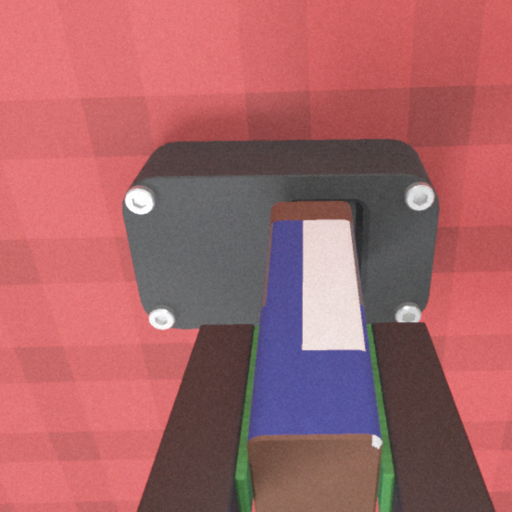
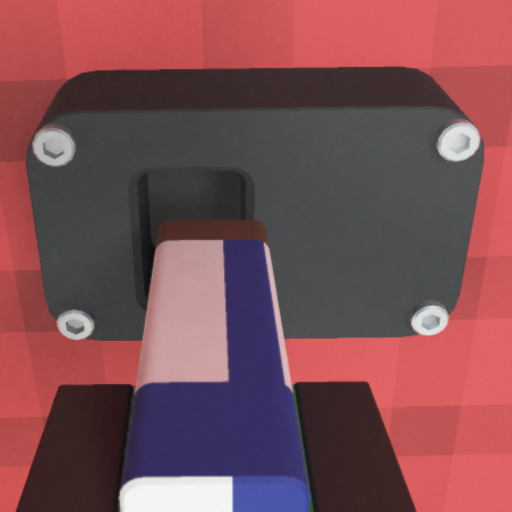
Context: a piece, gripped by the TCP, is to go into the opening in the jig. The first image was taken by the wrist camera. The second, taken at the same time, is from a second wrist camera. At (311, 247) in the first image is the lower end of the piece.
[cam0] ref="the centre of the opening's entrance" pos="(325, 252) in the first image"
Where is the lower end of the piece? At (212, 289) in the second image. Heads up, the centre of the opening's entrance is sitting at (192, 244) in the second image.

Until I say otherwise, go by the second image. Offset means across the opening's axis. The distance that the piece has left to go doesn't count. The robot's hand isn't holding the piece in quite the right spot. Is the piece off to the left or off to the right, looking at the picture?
It's off to the right.

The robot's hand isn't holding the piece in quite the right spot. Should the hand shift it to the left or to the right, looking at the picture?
It should shift it to the left.

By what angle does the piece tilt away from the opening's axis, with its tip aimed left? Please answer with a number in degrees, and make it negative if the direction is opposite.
0

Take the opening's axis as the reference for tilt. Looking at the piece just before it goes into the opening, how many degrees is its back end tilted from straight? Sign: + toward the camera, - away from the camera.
+4°

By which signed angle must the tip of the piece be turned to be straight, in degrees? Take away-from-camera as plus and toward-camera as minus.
-4°

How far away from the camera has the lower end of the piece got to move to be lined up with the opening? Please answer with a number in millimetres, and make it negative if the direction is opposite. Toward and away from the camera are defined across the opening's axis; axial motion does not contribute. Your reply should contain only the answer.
-5.3

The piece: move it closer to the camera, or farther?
Closer

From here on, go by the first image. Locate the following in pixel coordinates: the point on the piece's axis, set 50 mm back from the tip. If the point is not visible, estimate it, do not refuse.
(314, 454)

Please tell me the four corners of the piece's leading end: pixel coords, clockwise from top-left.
(272, 202), (349, 201), (346, 288), (277, 289)

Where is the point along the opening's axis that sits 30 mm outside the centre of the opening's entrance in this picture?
(329, 339)

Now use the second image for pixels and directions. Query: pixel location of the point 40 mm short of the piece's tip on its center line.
(214, 463)

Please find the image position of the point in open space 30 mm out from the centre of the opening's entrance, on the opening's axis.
(189, 358)

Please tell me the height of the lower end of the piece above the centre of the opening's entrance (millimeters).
5.9 mm

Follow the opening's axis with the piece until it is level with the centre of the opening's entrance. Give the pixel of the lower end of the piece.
(212, 269)

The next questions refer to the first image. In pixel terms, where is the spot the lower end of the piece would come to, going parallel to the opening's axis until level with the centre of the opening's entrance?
(311, 234)

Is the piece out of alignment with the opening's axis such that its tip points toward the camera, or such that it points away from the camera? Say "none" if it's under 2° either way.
toward

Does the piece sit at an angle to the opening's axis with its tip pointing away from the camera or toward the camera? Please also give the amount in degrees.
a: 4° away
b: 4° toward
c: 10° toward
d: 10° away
b
